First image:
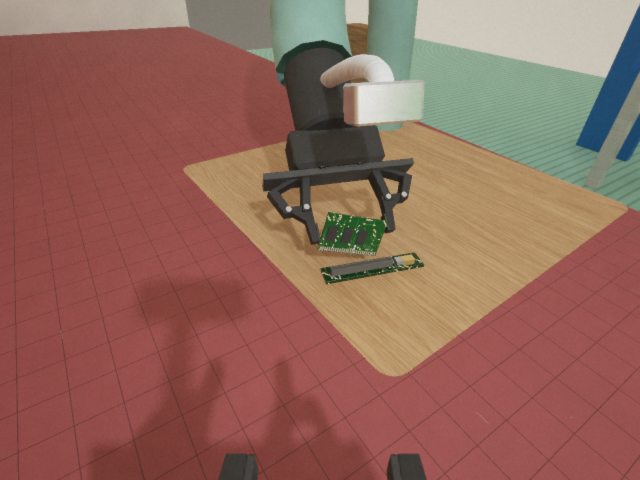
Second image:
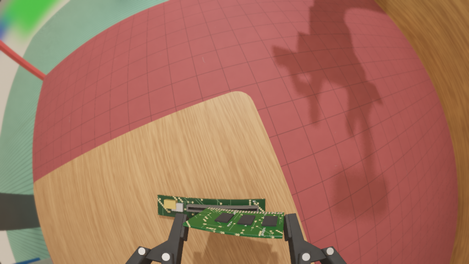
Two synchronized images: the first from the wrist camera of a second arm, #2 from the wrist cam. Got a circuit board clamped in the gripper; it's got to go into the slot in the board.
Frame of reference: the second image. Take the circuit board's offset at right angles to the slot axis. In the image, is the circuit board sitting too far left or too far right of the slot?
Right
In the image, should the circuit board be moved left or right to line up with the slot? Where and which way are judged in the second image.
Left
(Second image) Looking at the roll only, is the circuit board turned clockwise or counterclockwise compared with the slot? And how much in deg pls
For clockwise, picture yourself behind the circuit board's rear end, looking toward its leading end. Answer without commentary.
0 degrees
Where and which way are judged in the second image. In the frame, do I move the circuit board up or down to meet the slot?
down
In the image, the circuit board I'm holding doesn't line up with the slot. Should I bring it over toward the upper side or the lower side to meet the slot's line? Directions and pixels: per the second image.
lower
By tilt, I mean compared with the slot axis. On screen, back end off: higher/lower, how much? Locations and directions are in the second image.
Lower, 8°
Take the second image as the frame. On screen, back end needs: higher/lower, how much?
Higher, 8°
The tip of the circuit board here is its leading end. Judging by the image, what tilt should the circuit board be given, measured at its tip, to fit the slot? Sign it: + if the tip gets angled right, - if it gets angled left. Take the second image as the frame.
-17°
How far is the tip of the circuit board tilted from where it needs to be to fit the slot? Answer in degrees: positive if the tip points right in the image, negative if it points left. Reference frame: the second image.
+17°
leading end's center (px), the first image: (347, 252)
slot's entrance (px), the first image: (362, 263)
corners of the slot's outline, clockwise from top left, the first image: (332, 267), (390, 257), (391, 259), (333, 269)
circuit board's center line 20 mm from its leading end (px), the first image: (353, 232)
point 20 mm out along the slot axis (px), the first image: (364, 246)
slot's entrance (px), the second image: (221, 210)
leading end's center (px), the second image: (244, 211)
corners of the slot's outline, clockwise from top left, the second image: (187, 206), (257, 208), (257, 211), (188, 209)
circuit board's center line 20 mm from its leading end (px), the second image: (235, 222)
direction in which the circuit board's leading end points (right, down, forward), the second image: [0.29, 0.10, 0.95]
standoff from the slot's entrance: 18.0 mm
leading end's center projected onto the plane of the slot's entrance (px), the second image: (243, 206)
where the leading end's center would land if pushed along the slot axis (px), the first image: (345, 268)
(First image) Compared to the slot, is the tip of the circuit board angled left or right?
Left.
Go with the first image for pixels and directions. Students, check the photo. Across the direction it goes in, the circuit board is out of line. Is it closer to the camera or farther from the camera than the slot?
Closer
